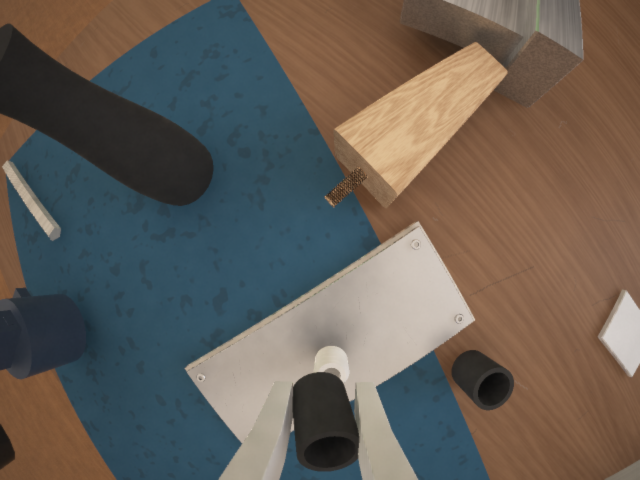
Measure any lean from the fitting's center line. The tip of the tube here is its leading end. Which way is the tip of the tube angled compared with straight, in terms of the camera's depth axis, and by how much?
Toward the camera, 13°

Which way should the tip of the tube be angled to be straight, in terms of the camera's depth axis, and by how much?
Away from the camera, 13°

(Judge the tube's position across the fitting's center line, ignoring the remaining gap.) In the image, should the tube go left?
No

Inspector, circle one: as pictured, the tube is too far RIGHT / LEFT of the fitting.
Left

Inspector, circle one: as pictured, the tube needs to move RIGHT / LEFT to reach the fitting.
Right

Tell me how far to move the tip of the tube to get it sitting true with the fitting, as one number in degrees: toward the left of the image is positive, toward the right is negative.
-9°

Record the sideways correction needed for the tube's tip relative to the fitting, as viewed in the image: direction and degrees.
Right, 9°
